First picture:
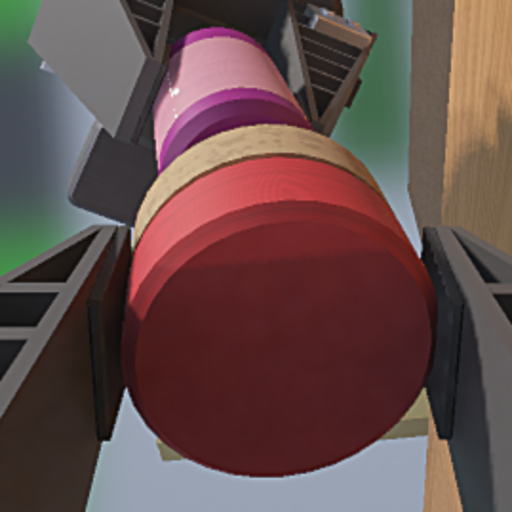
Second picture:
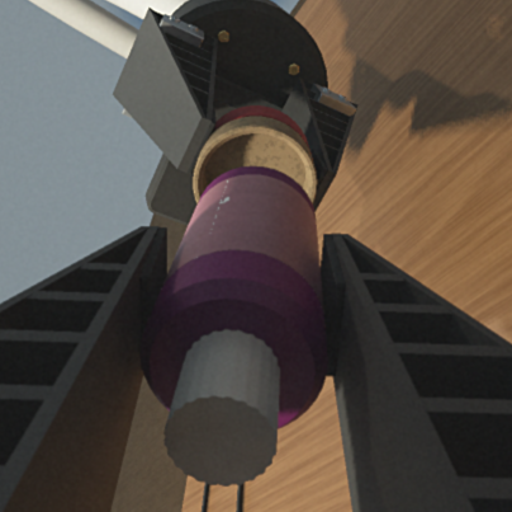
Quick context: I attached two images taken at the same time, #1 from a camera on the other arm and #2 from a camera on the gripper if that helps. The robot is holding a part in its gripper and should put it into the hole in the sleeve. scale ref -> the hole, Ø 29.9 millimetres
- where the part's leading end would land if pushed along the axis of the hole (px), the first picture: (260, 256)
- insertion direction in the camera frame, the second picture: [-0.02, -0.29, 0.96]
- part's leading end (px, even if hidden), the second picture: (256, 218)
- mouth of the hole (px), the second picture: (255, 185)
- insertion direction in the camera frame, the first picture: [0.14, 0.29, -0.95]
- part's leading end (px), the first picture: (246, 182)
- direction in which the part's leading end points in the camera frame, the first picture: [0.21, 0.31, -0.93]
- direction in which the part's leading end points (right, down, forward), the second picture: [0.05, -0.28, 0.96]
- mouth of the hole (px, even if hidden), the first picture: (264, 244)
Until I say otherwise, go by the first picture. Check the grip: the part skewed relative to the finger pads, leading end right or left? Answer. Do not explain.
right
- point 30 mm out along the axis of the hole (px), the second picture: (254, 237)
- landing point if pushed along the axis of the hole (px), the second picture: (256, 179)
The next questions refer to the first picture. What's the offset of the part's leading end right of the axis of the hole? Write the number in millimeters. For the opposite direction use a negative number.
-0.8
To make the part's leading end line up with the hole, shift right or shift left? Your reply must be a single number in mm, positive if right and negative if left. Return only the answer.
+0.8
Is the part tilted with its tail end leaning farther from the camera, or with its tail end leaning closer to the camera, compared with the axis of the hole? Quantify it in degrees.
closer, 2°
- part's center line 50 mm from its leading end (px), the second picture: (231, 375)
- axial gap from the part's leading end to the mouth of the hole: 24.2 mm
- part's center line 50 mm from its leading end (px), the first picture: (213, 85)
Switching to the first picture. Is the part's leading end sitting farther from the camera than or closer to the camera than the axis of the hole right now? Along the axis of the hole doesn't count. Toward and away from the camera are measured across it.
farther
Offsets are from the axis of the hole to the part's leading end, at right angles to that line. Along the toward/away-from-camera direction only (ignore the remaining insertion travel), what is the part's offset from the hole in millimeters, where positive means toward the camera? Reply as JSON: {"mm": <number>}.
{"mm": -1.6}
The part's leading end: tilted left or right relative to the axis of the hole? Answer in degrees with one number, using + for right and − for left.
+3
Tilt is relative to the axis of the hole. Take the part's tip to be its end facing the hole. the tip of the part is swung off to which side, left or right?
right
